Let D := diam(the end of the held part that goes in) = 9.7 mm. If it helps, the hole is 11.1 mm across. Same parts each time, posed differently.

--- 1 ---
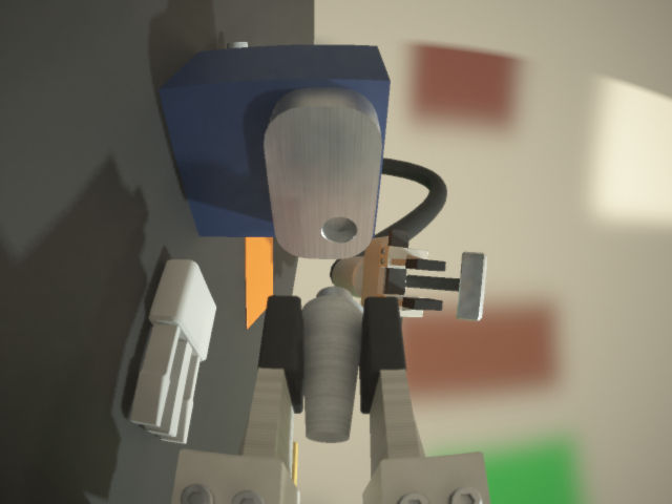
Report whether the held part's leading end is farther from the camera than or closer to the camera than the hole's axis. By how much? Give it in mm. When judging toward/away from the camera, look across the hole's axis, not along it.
closer, 1.9 mm
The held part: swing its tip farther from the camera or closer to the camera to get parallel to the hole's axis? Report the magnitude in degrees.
0°
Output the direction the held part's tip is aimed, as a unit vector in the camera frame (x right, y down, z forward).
[0.04, -0.72, 0.69]

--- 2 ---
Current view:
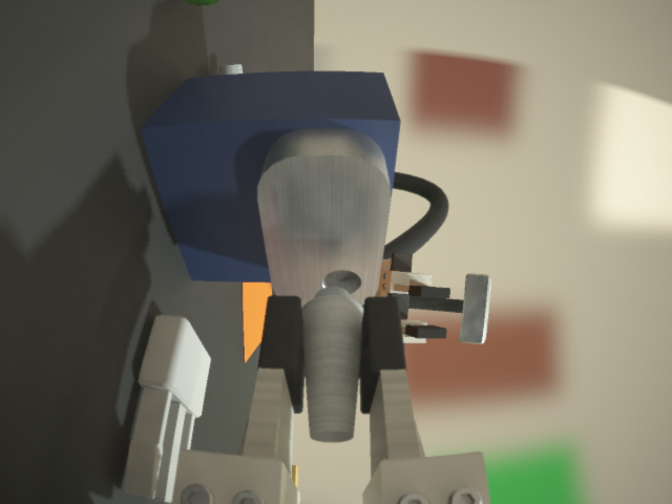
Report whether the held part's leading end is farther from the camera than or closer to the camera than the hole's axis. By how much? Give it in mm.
closer, 5.4 mm
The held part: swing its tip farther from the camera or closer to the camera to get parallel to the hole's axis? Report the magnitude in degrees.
0°
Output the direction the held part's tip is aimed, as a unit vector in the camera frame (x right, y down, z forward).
[0.00, -0.71, 0.71]

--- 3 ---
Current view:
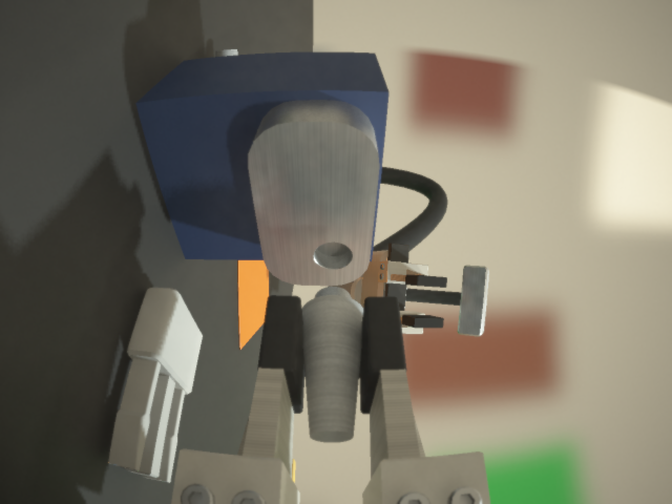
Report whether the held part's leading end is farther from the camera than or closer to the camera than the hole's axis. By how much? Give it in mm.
0.0 mm
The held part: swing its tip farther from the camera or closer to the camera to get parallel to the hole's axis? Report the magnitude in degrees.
0°
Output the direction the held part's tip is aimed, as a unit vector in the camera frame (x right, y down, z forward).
[0.00, -0.71, 0.71]

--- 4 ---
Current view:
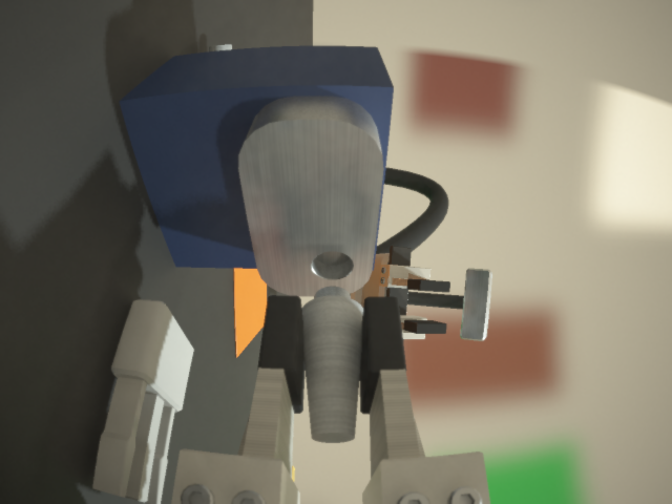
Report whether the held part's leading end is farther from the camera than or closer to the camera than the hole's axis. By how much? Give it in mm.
farther, 3.8 mm
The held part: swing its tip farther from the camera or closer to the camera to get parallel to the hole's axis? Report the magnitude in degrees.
farther, 2°
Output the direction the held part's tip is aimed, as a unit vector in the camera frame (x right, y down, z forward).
[-0.01, -0.73, 0.68]

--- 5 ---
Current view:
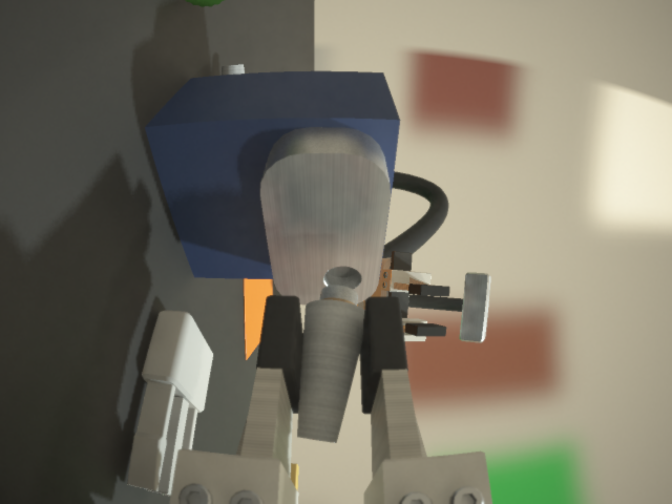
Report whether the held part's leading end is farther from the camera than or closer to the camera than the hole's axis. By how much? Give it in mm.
closer, 8.6 mm
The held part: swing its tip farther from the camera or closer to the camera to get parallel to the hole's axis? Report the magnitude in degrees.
farther, 15°
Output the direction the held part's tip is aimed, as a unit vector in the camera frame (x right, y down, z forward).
[0.14, -0.86, 0.49]

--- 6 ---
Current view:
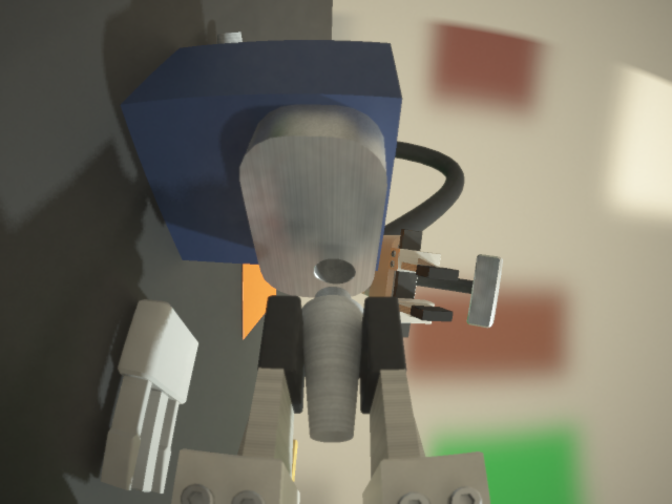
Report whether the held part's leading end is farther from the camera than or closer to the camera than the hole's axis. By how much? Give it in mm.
farther, 2.0 mm
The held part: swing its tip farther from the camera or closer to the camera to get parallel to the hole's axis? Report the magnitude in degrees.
closer, 5°
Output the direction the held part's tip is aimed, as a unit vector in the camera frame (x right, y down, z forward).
[0.00, -0.71, 0.71]

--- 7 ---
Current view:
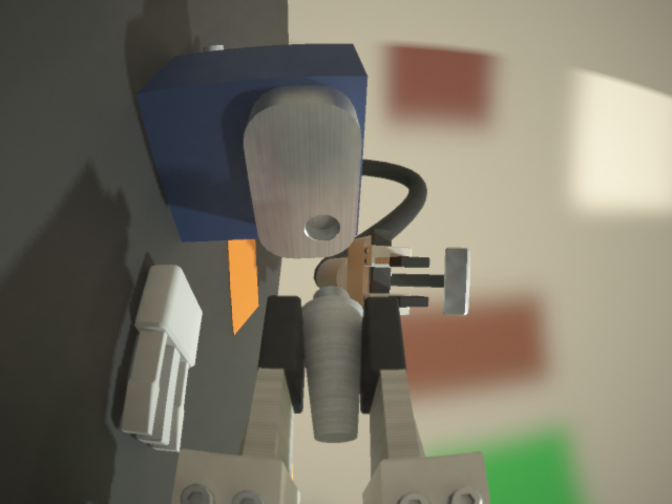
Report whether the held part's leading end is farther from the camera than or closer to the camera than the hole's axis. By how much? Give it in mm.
closer, 0.9 mm
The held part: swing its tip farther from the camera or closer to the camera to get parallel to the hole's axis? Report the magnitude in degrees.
farther, 1°
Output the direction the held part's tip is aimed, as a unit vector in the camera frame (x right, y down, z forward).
[-0.03, -0.73, 0.68]

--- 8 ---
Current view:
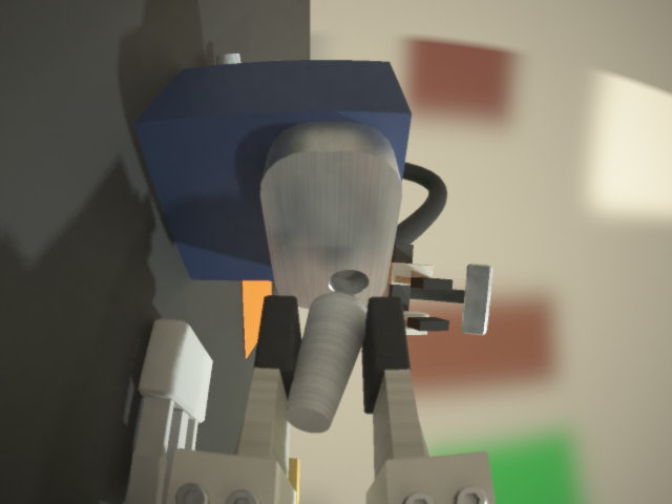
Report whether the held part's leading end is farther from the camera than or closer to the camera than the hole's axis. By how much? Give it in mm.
0.0 mm
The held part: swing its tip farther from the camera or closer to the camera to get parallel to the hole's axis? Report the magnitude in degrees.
closer, 17°
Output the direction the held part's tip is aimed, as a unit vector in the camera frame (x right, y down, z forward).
[0.20, -0.50, 0.84]
